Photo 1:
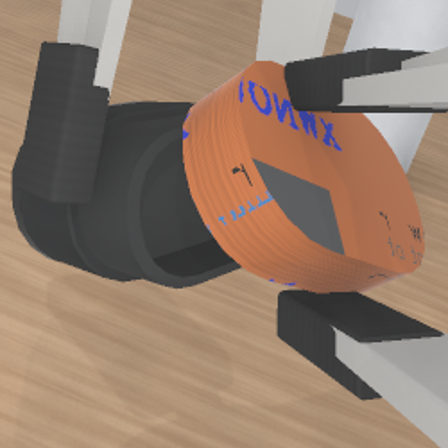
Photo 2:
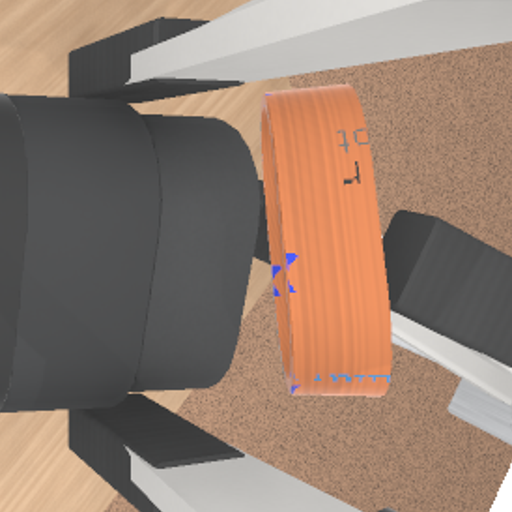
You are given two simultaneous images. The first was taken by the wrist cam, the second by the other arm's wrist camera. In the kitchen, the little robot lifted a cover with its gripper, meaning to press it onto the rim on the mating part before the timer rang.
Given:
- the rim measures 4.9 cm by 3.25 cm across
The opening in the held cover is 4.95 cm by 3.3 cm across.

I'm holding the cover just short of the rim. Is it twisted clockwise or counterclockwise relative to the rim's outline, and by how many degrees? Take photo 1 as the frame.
Clockwise, 26 degrees.
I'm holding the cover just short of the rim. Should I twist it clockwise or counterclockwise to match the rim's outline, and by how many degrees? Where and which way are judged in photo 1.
Counterclockwise, 26 degrees.
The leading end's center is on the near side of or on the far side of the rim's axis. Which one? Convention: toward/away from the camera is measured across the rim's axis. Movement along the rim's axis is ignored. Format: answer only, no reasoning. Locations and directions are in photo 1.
far side
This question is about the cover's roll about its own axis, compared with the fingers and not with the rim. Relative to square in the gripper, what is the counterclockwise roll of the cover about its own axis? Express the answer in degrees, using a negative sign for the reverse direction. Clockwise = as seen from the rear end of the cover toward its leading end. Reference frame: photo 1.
-20
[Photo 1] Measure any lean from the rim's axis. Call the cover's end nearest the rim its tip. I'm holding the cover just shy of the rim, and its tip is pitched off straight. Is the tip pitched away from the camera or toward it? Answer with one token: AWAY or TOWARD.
TOWARD
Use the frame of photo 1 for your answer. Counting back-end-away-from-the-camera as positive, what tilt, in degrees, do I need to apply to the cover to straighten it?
-5 degrees
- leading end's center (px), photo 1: (283, 197)
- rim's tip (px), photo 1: (224, 197)
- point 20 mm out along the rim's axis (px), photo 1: (296, 209)
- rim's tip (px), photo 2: (198, 251)
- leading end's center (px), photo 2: (274, 240)
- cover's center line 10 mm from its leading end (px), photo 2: (334, 237)
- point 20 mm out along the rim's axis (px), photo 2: (294, 251)
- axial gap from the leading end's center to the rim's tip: 14.5 mm
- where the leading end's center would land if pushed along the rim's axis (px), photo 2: (203, 239)
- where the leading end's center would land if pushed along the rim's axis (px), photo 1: (233, 189)
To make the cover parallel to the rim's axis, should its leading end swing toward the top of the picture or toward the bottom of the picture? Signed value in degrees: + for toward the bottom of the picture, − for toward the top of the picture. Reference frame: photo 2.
-3
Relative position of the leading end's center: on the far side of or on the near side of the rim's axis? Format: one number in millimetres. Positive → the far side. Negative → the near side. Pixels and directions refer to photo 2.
-1.9
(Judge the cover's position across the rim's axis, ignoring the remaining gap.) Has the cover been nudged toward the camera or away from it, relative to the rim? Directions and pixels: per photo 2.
Toward it
